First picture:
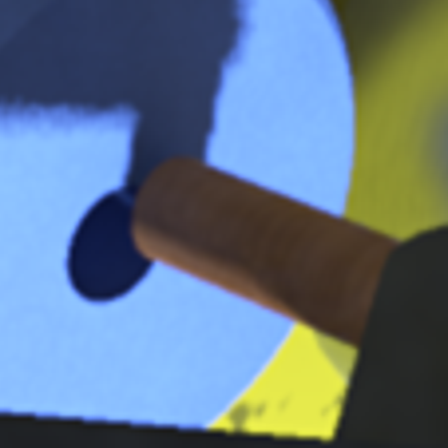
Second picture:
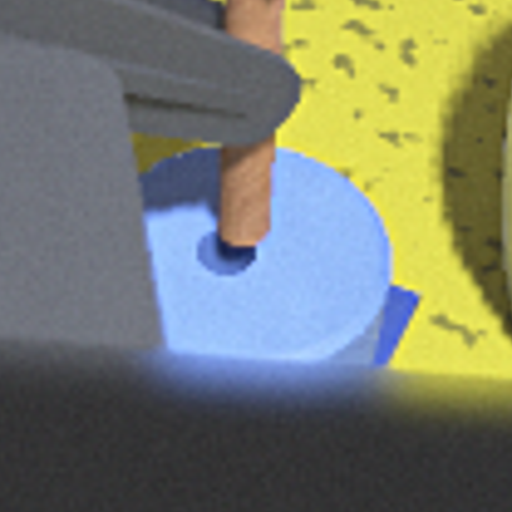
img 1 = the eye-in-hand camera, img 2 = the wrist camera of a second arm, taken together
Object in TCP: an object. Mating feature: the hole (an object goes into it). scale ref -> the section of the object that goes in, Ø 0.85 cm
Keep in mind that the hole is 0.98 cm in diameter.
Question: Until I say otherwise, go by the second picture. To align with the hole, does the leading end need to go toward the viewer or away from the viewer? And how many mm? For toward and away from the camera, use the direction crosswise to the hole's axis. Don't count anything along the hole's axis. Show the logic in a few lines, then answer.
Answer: The second picture: leading end at [243, 227], hole at [226, 252]
The first picture: leading end at [173, 209], hole at [116, 244]
Let g be the gap along the axis, d the offset away from the second picture's camera, and s the offset to the right in the second picture
s ≈ 2.7 mm
In the second picture it looks 4.1 mm out along the axis: 0.64 g + 0.77 d - 0.01 s = 4.1
In the first picture it looks 2.3 mm out along the axis: 0.75 g - 0.11 d + 0.66 s = 2.3
Solving: g = 1.3 mm, d = 4.3 mm
So: 4.3 mm toward
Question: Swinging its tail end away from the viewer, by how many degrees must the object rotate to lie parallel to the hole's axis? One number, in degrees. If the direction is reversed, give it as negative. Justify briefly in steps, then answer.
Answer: Leading end at [243, 227]
30 mm back along its center line: [250, 84]
If it were straight, that would be at [250, 94]
The difference has a component of 10.4 px away from the viewer
At about 4.64 px/mm, that's 10.4 / 4.64 = 2.2 mm
Its tail end leans asin(2.2 / 30) = 4° that way, so its leading end points toward the viewer
So: -4
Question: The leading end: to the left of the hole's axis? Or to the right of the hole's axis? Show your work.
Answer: Leading end at [243, 227], hole at [226, 252]
Gap along the axis ≈ 1.4 mm
Pushed straight in, it lands at [243, 233]
Its miss has a component of 16.2 px to the right
Scale that way ≈ 6.11 px/mm
Offset = 16.2 / 6.11 = 2.7 mm
So: right
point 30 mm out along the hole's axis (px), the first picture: [408, 407]
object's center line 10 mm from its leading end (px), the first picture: [268, 248]
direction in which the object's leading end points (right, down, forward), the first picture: [-0.81, -0.34, 0.48]
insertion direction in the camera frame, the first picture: [-0.78, -0.41, 0.47]
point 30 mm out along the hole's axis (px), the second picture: [231, 119]
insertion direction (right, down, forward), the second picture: [0.07, 0.62, 0.78]
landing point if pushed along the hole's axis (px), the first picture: [160, 202]
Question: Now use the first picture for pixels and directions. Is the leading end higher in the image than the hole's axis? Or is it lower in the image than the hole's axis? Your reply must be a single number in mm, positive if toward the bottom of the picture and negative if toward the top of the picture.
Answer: -4.5
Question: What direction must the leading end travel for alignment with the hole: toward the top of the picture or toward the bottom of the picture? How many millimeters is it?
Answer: 4.5 mm down
